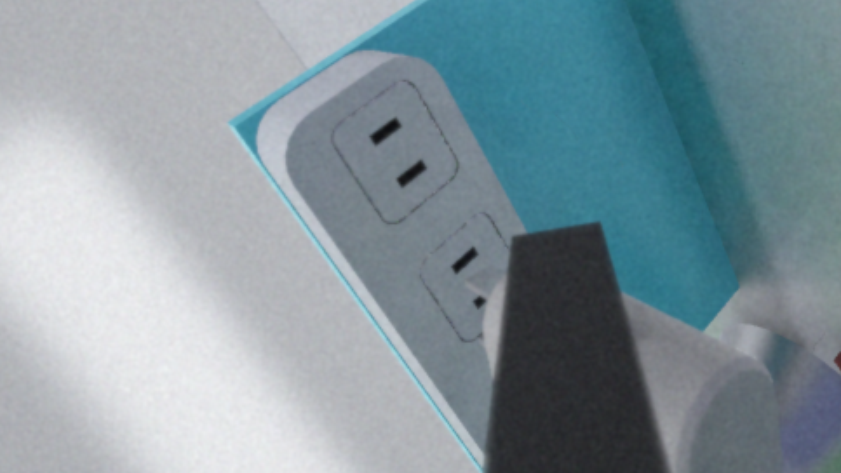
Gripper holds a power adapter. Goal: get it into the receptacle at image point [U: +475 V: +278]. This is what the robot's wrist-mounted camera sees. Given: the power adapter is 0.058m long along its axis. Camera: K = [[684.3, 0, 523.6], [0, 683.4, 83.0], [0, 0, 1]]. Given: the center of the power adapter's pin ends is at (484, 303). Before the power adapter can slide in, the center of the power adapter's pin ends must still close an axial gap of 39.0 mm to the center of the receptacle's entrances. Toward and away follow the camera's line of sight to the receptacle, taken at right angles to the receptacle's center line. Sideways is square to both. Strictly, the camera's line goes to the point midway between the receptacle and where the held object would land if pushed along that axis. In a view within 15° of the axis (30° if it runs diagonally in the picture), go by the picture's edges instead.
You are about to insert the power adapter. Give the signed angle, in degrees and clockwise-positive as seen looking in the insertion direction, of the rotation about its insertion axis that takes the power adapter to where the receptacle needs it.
-16°

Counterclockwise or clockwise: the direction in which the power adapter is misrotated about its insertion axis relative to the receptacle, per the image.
clockwise

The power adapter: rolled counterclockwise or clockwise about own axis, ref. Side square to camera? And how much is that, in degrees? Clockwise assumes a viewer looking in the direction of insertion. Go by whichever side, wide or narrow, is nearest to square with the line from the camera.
Clockwise, 36°

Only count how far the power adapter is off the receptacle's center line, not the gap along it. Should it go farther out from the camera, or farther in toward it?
Farther out from the camera, 25.3 mm.

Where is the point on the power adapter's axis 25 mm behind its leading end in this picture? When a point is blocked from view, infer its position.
(569, 359)

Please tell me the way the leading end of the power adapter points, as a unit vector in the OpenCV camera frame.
[-0.60, -0.11, 0.79]

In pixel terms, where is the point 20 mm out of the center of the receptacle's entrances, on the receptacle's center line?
(520, 305)

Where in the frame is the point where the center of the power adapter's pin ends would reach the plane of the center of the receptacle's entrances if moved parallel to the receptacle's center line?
(397, 244)

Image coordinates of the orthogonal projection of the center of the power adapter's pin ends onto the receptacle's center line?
(571, 338)
